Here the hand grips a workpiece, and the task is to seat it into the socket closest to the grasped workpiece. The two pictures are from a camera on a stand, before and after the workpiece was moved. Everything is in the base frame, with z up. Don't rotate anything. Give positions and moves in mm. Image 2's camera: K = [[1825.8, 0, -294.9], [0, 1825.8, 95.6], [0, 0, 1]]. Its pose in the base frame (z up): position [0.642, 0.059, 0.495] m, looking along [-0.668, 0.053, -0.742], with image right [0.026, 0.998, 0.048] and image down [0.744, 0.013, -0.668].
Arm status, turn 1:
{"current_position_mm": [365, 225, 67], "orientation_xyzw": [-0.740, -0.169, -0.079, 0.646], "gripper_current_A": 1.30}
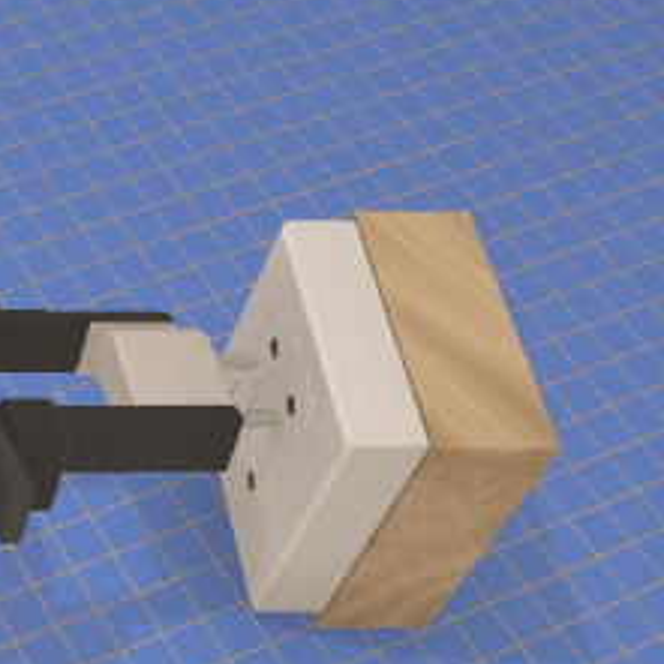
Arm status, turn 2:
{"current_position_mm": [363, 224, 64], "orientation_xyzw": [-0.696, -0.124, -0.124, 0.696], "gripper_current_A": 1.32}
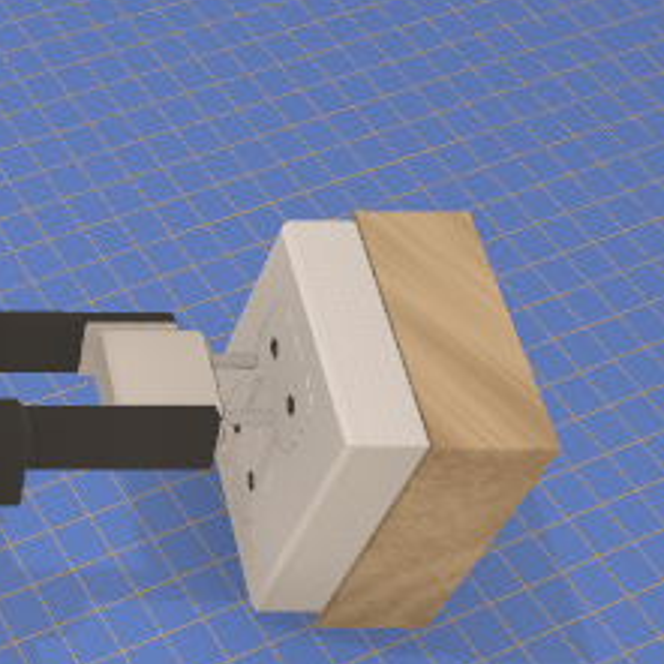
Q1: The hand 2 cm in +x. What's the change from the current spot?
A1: [20, 0, 0]
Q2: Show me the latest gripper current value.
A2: 1.32 A
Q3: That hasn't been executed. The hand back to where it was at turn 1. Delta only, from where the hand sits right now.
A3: [2, 1, 3]
